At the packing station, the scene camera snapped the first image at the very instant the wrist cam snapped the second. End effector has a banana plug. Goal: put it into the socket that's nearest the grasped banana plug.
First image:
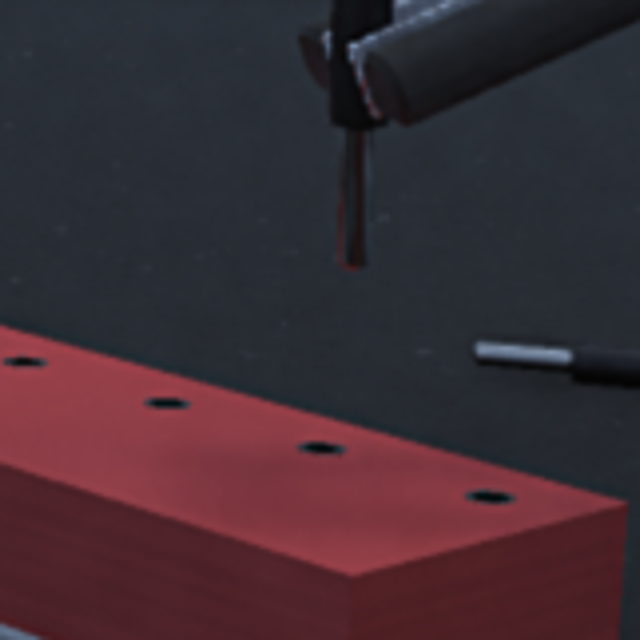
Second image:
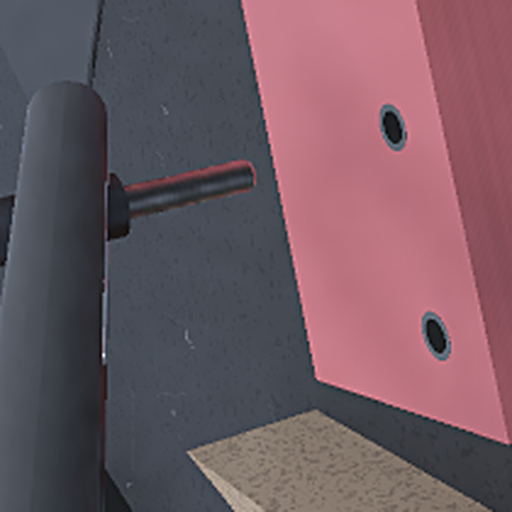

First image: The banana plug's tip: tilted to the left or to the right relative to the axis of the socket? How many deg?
1° right

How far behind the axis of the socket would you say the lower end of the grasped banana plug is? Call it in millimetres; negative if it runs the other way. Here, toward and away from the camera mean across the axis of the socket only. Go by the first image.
1.0

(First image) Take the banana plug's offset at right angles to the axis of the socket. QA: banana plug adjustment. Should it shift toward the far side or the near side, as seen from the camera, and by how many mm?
Near side, 1.0 mm
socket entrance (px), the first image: [322, 448]
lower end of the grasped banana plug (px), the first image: [352, 267]
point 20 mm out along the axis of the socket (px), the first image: [331, 290]
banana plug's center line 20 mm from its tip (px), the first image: [358, 107]
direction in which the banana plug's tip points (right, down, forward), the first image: [-0.04, 0.99, 0.15]
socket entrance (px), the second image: [392, 127]
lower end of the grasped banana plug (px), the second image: [250, 173]
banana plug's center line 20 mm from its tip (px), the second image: [102, 208]
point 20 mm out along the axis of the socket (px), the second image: [261, 159]
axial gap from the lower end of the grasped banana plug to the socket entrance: 23.0 mm
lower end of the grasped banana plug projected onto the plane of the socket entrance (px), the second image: [404, 136]
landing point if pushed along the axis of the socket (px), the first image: [342, 447]
